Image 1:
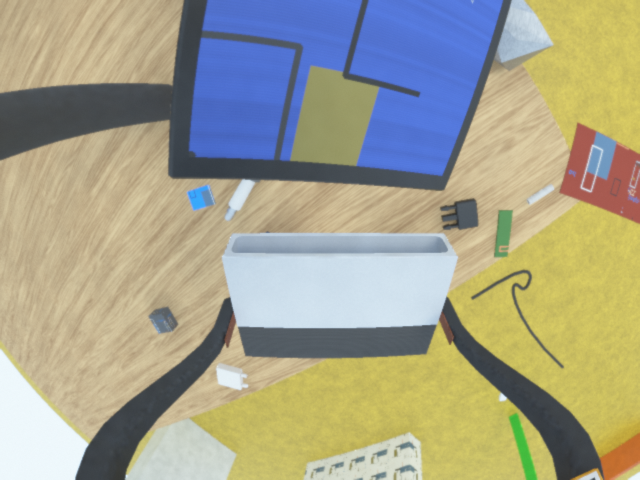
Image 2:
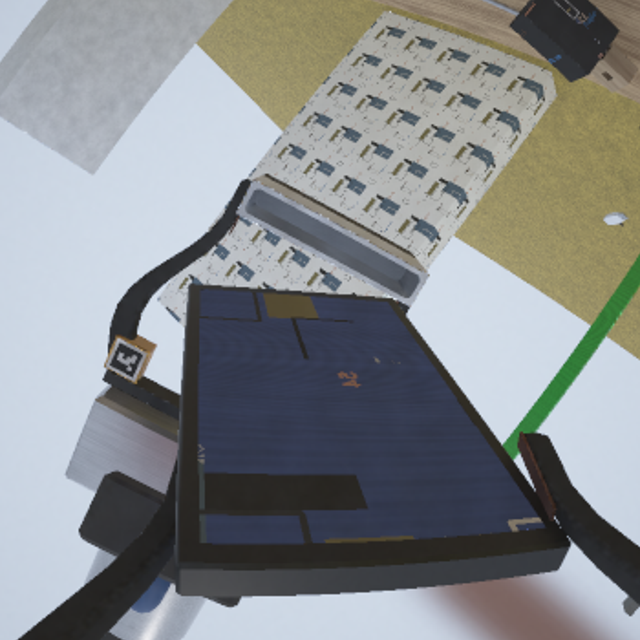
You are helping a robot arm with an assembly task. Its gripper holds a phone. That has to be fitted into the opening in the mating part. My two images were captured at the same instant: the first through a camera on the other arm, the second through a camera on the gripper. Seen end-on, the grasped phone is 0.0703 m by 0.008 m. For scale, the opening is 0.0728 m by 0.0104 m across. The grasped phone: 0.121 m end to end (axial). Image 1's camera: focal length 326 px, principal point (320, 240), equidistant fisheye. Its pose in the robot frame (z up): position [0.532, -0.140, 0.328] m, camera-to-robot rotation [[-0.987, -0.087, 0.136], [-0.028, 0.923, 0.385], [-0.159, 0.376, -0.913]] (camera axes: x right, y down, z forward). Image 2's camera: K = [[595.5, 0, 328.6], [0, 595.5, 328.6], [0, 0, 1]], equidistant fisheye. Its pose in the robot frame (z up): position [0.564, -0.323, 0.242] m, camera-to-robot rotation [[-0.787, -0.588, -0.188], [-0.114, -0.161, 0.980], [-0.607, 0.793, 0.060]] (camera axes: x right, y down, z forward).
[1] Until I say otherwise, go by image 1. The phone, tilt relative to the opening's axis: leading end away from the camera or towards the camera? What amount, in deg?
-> 1° away

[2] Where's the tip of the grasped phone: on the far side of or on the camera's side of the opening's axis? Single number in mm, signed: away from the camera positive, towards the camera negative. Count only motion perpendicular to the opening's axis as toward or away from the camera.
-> -20

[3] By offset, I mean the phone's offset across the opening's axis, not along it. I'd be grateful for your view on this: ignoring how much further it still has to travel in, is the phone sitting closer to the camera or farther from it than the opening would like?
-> closer

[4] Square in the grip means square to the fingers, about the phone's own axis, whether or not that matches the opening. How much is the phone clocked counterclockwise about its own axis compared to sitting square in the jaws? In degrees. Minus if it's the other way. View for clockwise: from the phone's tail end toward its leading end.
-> -10

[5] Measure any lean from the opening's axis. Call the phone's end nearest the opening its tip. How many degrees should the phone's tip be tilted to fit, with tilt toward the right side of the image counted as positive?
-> 13°

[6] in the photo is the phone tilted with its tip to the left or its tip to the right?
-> left

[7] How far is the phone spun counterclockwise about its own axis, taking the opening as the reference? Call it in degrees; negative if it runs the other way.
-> 21

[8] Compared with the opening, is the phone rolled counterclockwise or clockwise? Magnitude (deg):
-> 21° counterclockwise
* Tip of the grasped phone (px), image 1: (326, 176)
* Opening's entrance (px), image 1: (341, 244)
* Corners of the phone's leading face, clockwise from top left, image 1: (173, 165), (428, 180), (441, 191), (171, 179)
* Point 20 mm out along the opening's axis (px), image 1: (343, 188)
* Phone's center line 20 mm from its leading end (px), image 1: (348, 93)
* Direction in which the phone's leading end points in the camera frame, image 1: [-0.22, 0.81, 0.55]
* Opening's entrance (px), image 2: (334, 244)
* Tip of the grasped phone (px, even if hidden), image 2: (292, 300)
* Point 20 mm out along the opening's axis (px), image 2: (334, 253)
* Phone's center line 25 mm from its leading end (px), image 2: (304, 332)
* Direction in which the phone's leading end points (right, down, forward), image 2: [-0.19, -0.42, 0.89]
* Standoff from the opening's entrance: 31 mm
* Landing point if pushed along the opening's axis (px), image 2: (297, 280)
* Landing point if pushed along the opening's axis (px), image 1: (325, 281)
